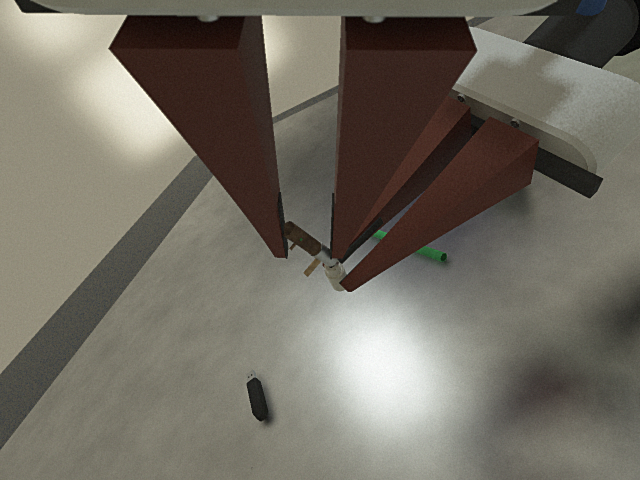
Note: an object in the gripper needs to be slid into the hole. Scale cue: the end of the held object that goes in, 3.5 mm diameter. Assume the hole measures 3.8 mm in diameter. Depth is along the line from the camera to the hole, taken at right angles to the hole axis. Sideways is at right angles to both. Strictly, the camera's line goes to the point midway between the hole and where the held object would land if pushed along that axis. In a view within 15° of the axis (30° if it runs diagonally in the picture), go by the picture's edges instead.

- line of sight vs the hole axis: 31°
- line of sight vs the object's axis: 40°
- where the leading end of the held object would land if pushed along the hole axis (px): (336, 263)
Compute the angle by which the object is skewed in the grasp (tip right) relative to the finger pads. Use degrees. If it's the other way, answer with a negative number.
+34
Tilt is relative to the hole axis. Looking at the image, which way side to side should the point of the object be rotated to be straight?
Left
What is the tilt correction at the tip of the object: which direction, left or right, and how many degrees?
Left, 18°
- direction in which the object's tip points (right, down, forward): [0.56, 0.40, 0.72]
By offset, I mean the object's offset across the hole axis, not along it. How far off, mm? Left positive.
-2.7 mm
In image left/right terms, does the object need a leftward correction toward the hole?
Yes
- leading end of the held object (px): (336, 263)
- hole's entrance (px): (331, 264)
